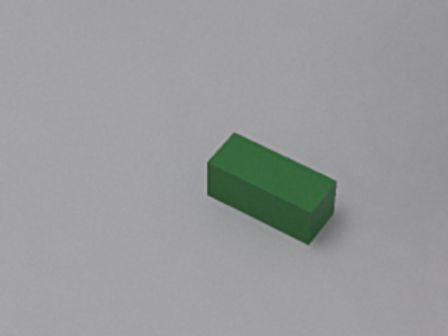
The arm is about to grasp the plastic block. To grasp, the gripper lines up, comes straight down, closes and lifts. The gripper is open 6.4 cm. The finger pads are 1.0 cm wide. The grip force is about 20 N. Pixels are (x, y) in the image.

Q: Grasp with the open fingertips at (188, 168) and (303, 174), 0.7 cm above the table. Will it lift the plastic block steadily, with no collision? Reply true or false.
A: false
